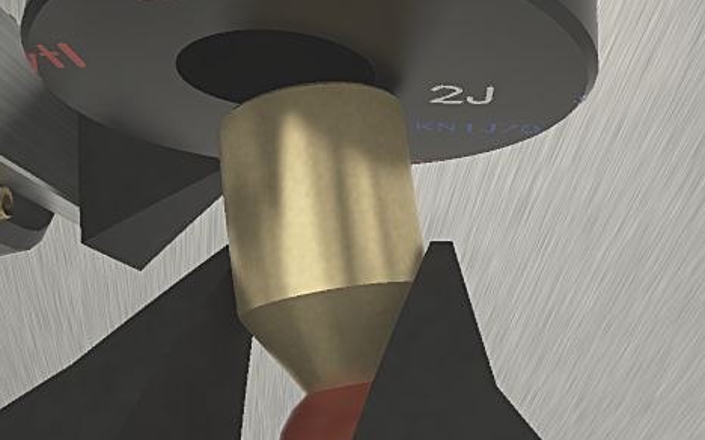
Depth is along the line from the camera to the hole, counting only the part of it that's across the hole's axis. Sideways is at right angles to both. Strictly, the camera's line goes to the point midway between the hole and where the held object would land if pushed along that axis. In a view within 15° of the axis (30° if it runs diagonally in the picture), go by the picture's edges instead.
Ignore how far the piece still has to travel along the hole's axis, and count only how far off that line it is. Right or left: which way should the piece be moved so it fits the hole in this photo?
left
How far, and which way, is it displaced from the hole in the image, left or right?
4.7 mm right
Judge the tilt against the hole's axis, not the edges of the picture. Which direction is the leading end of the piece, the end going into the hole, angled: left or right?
left
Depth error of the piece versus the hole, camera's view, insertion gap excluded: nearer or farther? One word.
farther
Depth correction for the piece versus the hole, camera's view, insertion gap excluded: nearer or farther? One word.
nearer
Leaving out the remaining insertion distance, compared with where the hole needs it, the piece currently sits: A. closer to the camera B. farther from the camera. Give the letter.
B
